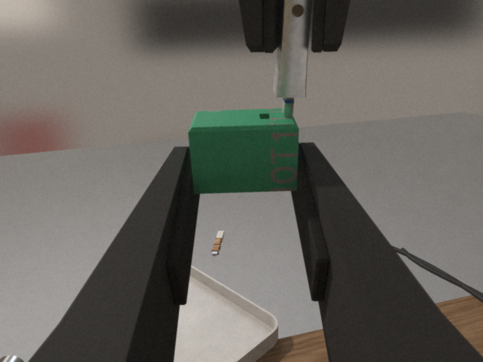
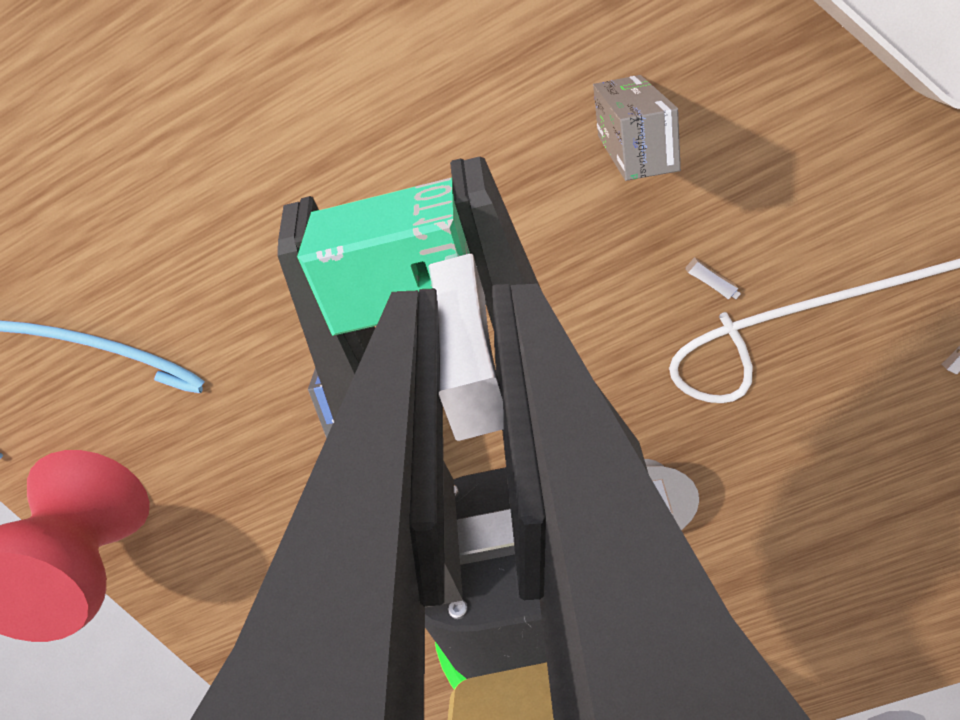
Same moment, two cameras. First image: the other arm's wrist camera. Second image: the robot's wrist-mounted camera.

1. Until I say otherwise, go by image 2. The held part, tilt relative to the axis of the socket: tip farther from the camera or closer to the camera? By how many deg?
1° farther
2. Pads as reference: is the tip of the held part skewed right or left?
Left
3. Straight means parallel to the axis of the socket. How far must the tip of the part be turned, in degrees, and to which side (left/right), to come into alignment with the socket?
3 degrees, right
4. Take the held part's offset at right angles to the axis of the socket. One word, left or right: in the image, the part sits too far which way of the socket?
right
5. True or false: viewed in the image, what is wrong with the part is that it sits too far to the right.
True
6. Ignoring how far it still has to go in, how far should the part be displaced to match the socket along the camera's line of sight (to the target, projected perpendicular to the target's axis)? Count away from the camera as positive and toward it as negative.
+2 mm
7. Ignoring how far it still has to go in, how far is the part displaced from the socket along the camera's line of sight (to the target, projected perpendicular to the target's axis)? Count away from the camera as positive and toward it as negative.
-2 mm
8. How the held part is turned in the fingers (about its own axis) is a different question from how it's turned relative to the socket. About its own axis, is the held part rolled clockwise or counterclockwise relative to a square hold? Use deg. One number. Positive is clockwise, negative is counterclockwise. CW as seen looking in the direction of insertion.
-12
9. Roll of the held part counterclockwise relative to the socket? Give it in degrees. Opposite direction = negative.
+1
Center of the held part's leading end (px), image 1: [287, 114]
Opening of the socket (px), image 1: [264, 116]
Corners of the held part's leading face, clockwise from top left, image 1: [282, 111], [290, 112], [293, 116], [284, 116]
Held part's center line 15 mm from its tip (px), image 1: [292, 46]
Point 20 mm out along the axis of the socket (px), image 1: [264, 23]
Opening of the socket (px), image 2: [421, 274]
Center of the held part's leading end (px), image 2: [454, 265]
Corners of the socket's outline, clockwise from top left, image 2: [409, 264], [424, 260], [432, 284], [418, 288]
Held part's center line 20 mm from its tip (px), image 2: [465, 340]
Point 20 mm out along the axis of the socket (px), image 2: [418, 351]
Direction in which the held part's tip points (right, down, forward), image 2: [-0.10, -0.59, 0.80]
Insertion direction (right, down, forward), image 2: [-0.05, -0.60, 0.80]
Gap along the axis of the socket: 0.000 m
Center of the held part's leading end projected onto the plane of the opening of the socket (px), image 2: [454, 265]
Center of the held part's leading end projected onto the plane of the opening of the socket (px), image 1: [287, 115]
